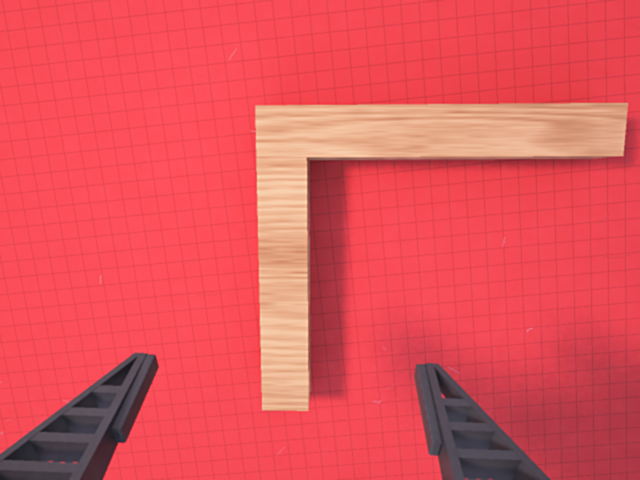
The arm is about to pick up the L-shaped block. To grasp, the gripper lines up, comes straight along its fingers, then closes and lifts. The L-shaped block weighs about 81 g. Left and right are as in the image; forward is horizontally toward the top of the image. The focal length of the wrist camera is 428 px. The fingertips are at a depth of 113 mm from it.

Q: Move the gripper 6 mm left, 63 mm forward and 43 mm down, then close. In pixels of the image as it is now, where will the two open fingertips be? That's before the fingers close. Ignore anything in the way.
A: (182, 135) and (379, 141)

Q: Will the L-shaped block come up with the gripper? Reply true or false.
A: false
